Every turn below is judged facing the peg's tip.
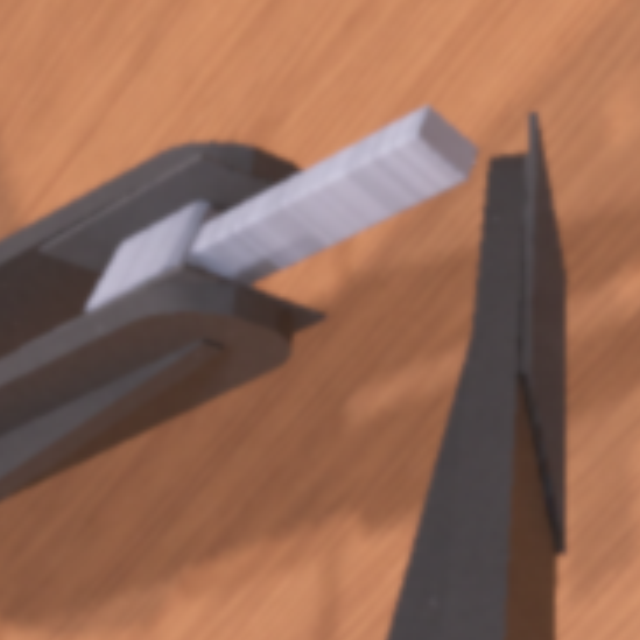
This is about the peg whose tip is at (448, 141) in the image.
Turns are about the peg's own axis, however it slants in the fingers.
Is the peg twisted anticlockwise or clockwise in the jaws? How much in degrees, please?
18° clockwise
